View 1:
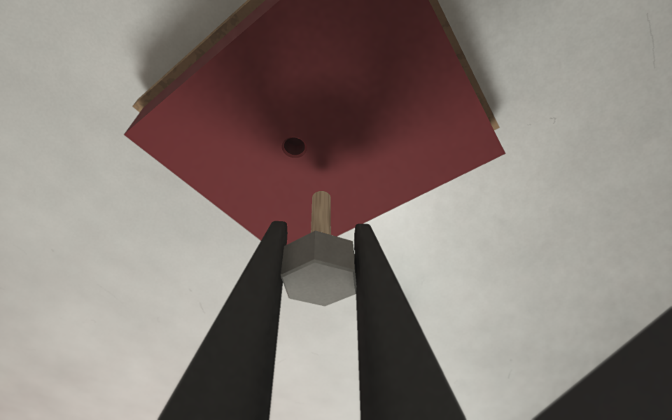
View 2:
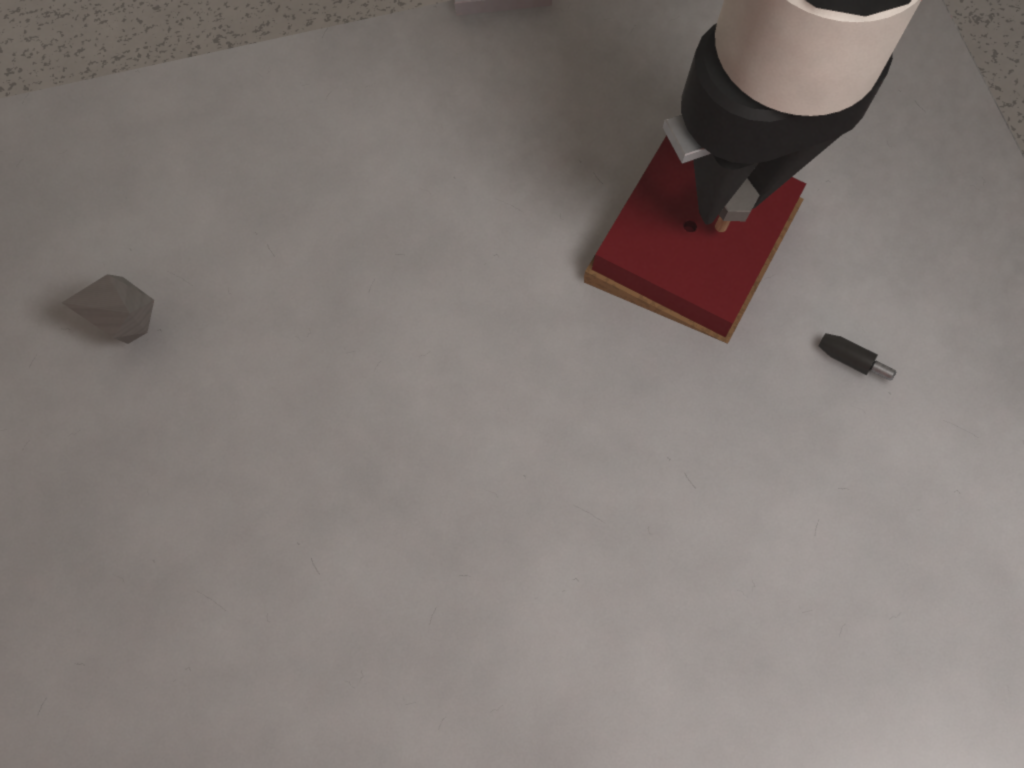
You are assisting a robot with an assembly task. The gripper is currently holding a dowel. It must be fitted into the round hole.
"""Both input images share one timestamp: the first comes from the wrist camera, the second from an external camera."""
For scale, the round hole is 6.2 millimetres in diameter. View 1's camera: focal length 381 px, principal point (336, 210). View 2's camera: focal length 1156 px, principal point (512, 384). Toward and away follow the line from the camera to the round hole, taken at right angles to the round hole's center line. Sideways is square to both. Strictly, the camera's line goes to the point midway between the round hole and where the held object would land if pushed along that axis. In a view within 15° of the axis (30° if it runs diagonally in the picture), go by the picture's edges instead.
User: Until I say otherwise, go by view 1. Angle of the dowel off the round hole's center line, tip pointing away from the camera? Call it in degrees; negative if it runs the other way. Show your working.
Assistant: If it were straight, the dowel would be seen about 42° from end-on
It's seen about 44° from end-on
Its rear end leans 44 - 42 = 2° farther from the camera, so its tip points closer to the camera
Answer: -2
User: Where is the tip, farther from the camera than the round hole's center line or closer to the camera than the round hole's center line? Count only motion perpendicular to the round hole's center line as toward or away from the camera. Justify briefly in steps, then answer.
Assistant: View 1: tip at (321, 197), round hole at (294, 147)
View 2: tip at (720, 226), round hole at (690, 225)
Let g be the gap along the axis, d the offset away from view 1's camera, and s the offset to the right in view 1
s ≈ 9.1 mm
In view 1 it looks 13.4 mm out along the axis: 0.57 g + 0.82 d - 0.06 s = 13.4
In view 2 it looks 4.2 mm out along the axis: 0.53 g - 0.64 d + 0.55 s = 4.2
Solving: g = 10.3 mm, d = 9.8 mm
Answer: farther
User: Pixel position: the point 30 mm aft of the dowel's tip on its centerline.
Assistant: (320, 283)
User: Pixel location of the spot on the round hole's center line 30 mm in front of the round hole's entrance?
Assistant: (285, 219)
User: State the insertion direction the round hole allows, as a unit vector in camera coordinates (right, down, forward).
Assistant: [-0.01, -0.69, 0.72]
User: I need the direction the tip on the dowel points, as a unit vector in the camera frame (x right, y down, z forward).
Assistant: [-0.02, -0.71, 0.70]
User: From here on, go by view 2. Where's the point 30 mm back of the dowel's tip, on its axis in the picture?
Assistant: (737, 194)
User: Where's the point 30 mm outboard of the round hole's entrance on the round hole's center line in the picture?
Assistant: (703, 192)
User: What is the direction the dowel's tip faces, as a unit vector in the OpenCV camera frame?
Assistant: [-0.07, 0.35, 0.93]
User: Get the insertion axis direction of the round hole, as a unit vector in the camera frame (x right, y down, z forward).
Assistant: [-0.05, 0.38, 0.93]
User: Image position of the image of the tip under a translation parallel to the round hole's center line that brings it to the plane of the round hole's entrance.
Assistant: (716, 237)
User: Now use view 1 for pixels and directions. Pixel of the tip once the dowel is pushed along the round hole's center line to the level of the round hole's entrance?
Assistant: (322, 176)
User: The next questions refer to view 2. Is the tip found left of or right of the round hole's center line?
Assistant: right
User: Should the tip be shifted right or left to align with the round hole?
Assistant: left
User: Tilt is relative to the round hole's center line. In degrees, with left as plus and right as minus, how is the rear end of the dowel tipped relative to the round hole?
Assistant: -2°
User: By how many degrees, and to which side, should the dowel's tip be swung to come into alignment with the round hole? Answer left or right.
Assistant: 2 degrees, right
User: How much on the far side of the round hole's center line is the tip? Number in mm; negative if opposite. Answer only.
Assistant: -1.2
